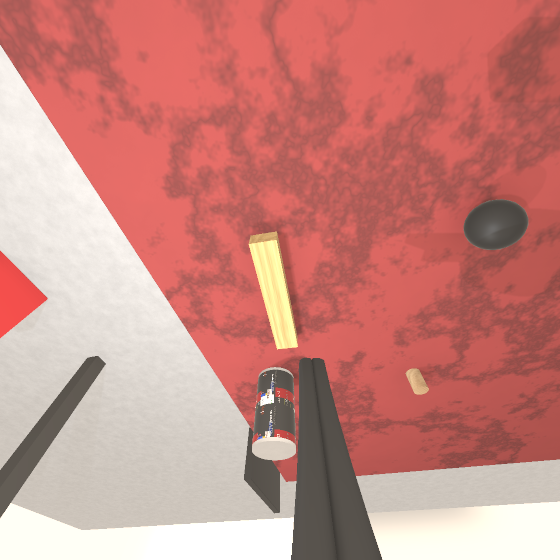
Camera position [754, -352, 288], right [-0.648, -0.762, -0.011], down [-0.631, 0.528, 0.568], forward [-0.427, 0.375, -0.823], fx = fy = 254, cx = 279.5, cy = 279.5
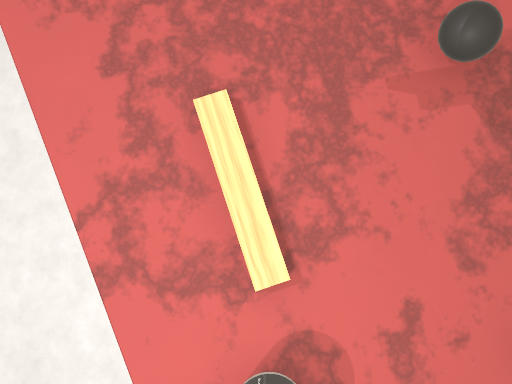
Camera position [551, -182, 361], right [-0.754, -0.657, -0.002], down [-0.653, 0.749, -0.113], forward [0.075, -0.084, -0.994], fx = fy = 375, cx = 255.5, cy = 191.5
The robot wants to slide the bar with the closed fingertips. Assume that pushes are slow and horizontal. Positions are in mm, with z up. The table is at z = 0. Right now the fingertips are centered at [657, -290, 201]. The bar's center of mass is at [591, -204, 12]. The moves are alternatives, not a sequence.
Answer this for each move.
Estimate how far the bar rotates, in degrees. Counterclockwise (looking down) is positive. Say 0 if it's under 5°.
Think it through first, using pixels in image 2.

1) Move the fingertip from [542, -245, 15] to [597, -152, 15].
Center of mass: [240, 188]
Path: [309, 189] to [198, 226]
Looking along the push, its line passes 21 mm left of the center of mass.
Pushing on the left turns it clockwise.
Answer: -39

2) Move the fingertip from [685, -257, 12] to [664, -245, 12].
Center of mass: [240, 188]
Path: [203, 84] to [212, 107]
The line of the push goes through the center of mass.
That leaves almost no lever to turn it.
Answer: 0
